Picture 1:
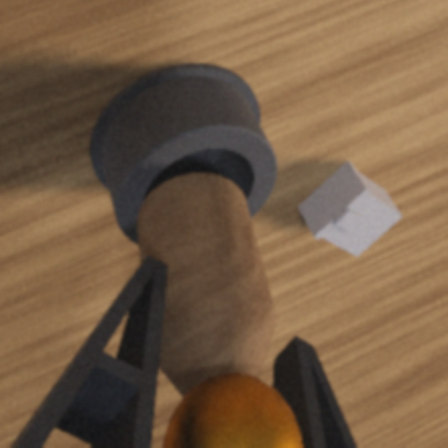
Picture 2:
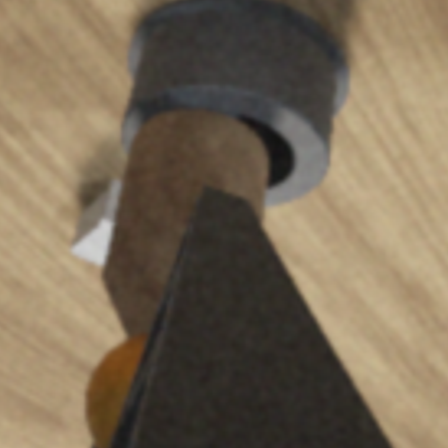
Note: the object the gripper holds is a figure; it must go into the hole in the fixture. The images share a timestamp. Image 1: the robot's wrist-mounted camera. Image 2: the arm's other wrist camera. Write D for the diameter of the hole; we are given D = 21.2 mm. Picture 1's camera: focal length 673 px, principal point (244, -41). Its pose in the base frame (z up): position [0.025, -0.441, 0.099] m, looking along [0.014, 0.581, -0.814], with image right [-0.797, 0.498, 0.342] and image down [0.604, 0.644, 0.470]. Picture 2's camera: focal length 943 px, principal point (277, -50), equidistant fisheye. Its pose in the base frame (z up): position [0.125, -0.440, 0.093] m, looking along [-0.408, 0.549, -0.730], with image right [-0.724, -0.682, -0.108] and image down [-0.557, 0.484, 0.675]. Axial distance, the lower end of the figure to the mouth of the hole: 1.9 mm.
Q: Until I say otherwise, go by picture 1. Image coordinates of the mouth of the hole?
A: (200, 193)
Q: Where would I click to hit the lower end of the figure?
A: (192, 214)
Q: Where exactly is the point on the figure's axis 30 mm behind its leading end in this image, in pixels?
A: (218, 371)
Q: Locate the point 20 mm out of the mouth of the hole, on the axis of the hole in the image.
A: (236, 288)
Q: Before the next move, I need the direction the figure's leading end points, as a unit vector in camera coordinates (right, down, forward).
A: [-0.19, -0.40, 0.90]
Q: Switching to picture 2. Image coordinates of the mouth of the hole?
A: (223, 154)
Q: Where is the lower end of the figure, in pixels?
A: (198, 157)
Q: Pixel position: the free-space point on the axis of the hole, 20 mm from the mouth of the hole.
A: (202, 275)
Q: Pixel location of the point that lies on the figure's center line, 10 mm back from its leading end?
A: (191, 209)
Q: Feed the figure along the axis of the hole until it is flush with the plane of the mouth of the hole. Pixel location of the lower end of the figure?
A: (200, 147)
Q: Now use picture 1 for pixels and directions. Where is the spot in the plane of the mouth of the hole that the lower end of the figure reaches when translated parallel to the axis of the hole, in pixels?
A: (189, 207)
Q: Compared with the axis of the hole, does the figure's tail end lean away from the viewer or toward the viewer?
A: toward
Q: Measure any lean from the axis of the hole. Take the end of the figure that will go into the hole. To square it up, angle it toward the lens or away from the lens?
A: Toward the lens
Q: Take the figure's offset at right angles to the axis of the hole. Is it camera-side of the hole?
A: No.
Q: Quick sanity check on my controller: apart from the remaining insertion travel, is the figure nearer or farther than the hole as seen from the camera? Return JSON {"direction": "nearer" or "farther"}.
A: {"direction": "farther"}
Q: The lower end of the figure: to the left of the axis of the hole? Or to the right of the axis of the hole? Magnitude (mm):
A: left, 2.6 mm
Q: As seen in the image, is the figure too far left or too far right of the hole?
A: Too far left
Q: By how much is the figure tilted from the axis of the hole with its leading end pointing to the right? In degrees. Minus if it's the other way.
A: 7
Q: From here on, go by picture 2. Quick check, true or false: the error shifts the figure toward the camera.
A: True
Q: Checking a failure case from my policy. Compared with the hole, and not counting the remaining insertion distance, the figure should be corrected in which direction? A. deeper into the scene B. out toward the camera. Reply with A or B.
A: A
